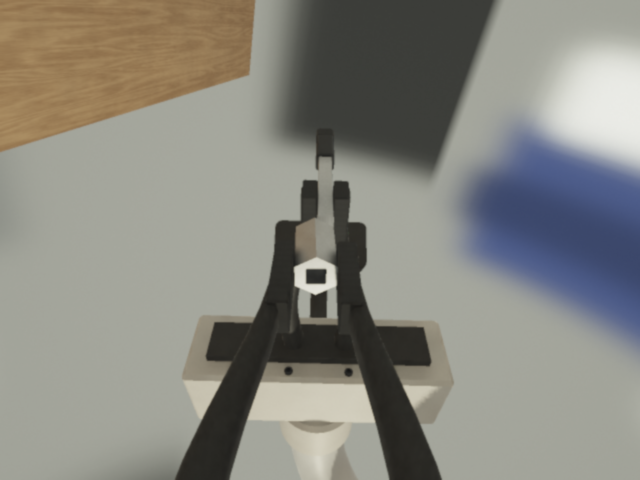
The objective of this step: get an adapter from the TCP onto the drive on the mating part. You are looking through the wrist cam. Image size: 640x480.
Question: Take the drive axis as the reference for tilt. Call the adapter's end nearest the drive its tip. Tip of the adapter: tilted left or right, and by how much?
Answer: Left by 2.3°

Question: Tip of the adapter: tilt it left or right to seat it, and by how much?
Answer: Right by 2.3°

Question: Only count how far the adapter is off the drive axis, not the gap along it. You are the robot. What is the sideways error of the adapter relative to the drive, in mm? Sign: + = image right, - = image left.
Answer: -4.0 mm
